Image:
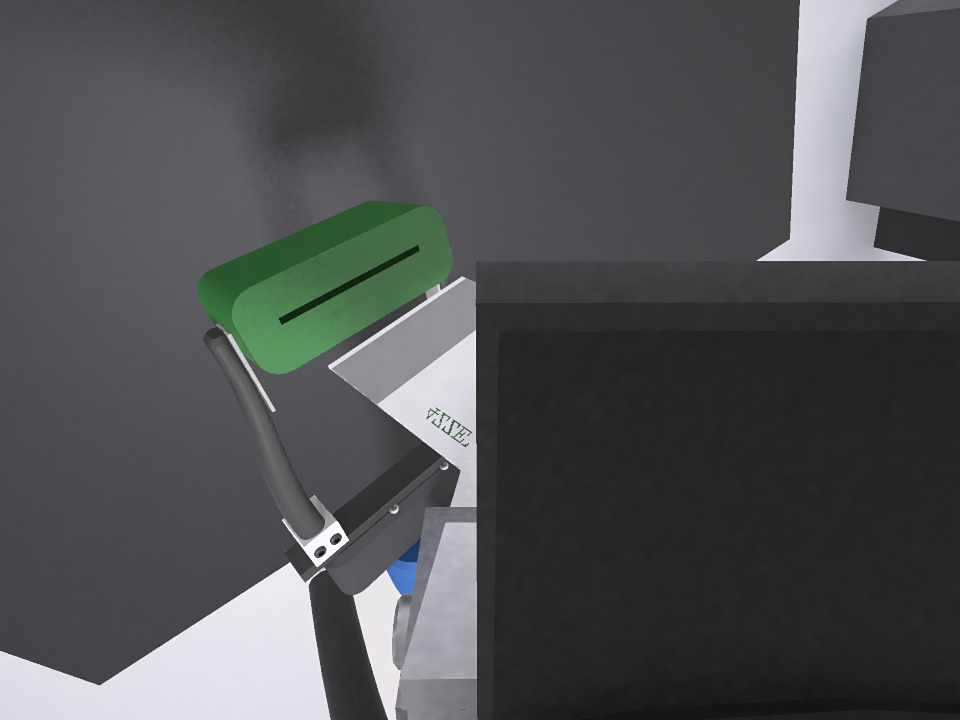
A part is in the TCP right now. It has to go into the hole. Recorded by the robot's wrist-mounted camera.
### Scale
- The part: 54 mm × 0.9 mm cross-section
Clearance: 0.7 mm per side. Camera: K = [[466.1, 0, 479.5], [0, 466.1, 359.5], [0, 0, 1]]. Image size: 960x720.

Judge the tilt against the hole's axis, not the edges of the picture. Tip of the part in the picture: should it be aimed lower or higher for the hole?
lower
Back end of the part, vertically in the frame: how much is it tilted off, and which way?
5°, down
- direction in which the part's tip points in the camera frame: [-0.70, -0.38, 0.60]
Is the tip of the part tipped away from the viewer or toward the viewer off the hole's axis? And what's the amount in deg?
toward, 5°
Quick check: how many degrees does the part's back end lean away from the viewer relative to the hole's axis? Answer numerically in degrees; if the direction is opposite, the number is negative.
5
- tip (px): (400, 318)
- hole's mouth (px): (355, 281)
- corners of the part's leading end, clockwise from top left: (331, 362), (458, 278), (459, 280), (332, 365)
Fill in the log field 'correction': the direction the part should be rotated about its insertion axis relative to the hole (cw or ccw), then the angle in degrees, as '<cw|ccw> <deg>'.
cw 3
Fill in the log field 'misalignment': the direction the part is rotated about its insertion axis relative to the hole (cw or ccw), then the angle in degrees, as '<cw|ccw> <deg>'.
ccw 3
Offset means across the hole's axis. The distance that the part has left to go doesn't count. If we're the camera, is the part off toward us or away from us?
away from us
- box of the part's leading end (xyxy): [331, 278, 459, 365]
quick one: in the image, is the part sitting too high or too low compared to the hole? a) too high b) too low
b
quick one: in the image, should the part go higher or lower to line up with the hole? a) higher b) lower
a
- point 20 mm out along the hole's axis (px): (388, 292)
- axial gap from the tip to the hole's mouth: 21.0 mm
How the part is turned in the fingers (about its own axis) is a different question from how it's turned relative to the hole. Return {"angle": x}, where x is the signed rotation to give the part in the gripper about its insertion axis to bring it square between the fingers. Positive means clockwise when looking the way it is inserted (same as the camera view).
{"angle": 20}
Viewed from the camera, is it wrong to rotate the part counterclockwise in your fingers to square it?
Yes
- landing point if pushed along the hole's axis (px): (366, 305)
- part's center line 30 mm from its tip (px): (465, 353)
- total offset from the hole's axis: 9.3 mm
